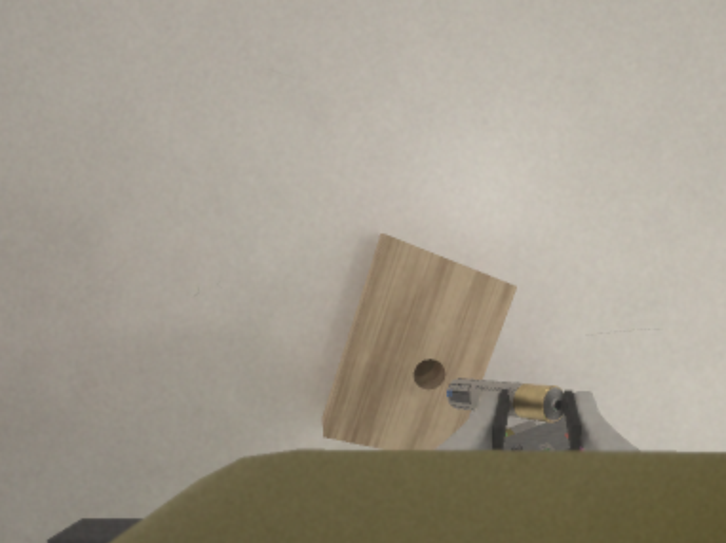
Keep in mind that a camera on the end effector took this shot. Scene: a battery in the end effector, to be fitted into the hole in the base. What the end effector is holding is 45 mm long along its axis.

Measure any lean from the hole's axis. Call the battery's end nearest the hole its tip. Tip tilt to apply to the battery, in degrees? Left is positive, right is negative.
-24°

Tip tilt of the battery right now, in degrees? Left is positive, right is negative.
+24°

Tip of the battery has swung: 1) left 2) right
1

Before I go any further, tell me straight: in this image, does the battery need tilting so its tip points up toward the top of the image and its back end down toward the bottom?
Yes

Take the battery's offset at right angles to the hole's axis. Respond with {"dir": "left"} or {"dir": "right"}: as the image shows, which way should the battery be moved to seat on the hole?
{"dir": "left"}

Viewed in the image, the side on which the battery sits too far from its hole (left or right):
Right

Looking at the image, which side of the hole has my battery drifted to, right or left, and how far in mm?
Right, 5.0 mm
